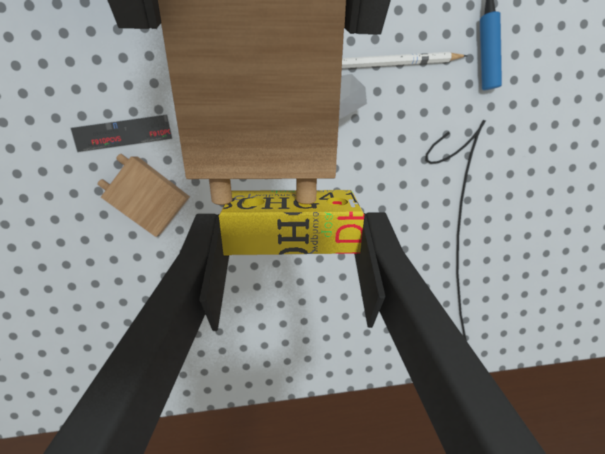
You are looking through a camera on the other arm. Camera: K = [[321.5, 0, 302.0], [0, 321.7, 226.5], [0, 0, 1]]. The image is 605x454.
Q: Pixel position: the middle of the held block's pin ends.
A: (264, 201)

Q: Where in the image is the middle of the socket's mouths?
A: (295, 201)

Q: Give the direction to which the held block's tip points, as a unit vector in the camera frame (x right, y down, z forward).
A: [-0.01, 0.89, 0.45]

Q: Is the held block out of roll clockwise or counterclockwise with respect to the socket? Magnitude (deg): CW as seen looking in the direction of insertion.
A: 0°

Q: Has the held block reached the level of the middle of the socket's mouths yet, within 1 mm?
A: yes

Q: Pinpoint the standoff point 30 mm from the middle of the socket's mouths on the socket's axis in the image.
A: (295, 113)

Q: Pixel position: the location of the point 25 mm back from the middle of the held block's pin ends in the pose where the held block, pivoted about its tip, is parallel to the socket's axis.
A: (260, 129)

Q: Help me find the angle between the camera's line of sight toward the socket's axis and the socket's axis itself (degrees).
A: 68°

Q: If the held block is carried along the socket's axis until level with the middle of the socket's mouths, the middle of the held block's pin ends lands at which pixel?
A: (264, 201)

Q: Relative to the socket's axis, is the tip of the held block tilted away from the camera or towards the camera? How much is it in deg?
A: 0°

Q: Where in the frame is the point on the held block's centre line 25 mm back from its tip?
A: (261, 129)

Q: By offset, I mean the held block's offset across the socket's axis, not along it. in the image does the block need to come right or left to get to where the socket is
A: right

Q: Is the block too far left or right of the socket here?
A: left

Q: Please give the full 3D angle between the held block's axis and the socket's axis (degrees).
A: 0°
